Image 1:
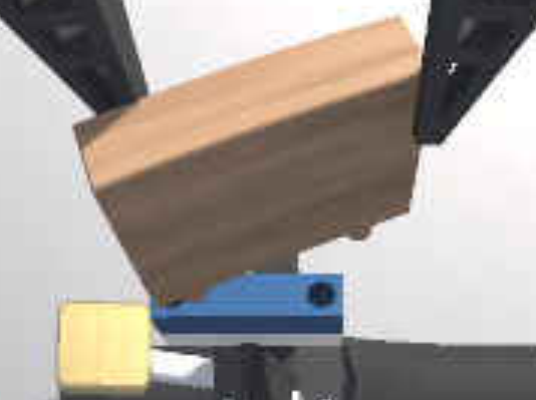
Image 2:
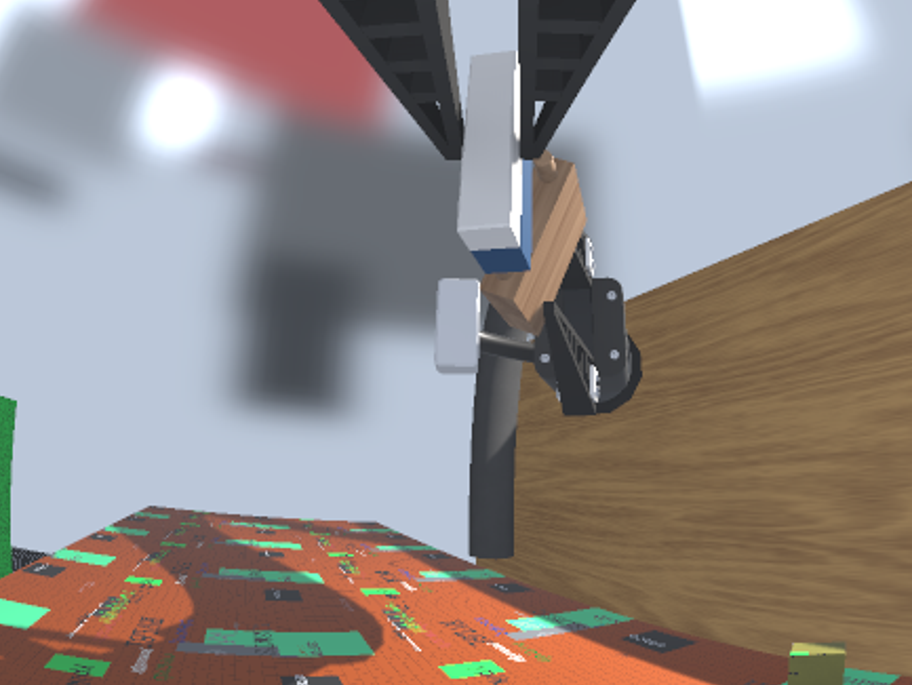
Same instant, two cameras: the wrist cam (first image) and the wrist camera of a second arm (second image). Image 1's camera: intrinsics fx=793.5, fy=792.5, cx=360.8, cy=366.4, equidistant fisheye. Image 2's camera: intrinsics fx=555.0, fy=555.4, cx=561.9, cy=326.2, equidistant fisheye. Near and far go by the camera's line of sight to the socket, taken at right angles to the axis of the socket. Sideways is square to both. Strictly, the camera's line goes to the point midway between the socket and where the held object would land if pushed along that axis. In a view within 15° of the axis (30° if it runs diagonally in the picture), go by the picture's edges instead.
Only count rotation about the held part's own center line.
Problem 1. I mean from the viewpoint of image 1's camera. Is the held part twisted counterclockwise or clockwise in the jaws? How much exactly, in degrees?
23° counterclockwise

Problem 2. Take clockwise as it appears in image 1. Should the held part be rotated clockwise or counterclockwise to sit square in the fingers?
clockwise

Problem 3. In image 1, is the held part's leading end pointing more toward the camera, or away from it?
away
